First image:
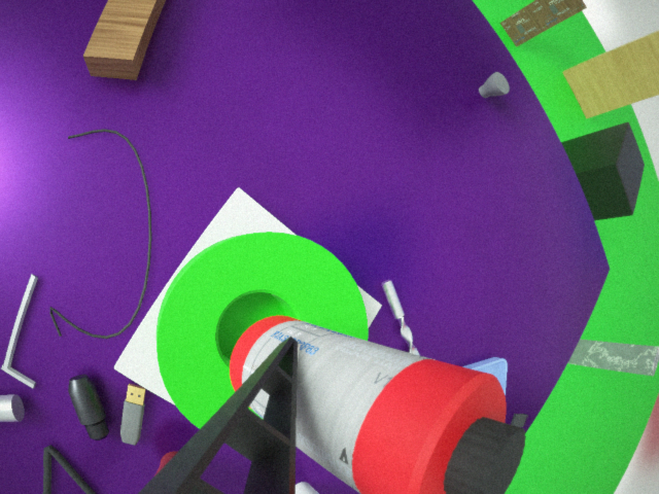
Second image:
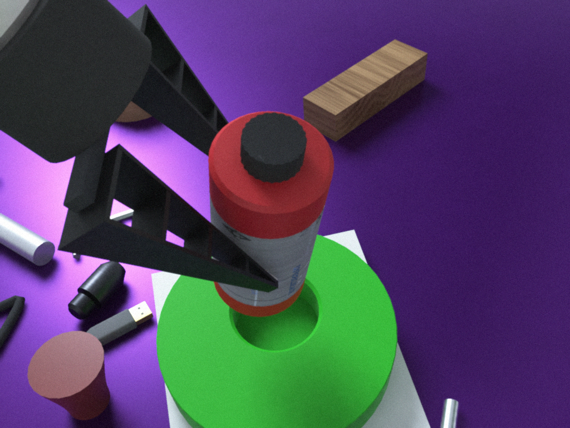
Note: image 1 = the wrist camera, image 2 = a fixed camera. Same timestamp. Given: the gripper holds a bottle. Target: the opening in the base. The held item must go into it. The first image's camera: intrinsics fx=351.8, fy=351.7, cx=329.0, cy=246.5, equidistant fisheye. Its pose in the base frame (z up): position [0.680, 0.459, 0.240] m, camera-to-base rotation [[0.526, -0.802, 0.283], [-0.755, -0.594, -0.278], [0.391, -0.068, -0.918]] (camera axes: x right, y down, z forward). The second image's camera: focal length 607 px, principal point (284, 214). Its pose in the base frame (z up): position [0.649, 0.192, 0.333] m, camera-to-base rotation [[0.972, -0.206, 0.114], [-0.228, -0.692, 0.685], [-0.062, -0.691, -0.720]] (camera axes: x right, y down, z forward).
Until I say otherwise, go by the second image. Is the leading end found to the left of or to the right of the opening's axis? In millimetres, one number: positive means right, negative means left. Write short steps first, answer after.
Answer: Leading end at (258, 275), opening at (275, 308)
Gap along the axis ≈ 38.8 mm
Pushed straight in, it lands at (263, 309)
Its miss has a component of 12.2 px left
Scale that way ≈ 1.68 px/mm
Offset = 12.2 / 1.68 = 7.3 mm
=> -7.3

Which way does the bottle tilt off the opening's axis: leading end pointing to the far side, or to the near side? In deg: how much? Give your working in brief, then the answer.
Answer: Leading end at (258, 275)
50 mm back along its center line: (263, 230)
If it were straight, that would be at (251, 219)
The difference has a component of 10.8 px to the near side
At about 1.68 px/mm, that's 10.8 / 1.68 = 6.4 mm
Its rear end leans asin(6.4 / 50) = 7° that way, so its leading end points to the far side
=> Far side, 7 deg

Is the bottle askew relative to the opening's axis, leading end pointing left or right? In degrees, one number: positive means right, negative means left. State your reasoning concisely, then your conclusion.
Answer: Leading end at (258, 275)
50 mm back along its center line: (263, 230)
If it were straight, that would be at (251, 219)
The difference has a component of 11.1 px right
At about 2.1 px/mm, that's 11.1 / 2.1 = 5.3 mm
Its rear end leans asin(5.3 / 50) = 6° that way, so its leading end points left
=> -6
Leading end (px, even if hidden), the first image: (274, 363)
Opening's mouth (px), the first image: (260, 335)
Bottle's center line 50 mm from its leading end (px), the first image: (337, 398)
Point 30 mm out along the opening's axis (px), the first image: (278, 348)
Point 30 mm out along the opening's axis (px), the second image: (273, 282)
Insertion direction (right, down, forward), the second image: [0.04, 0.61, 0.79]
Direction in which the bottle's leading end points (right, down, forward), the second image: [-0.08, 0.51, 0.85]
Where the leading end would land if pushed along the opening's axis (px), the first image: (252, 343)
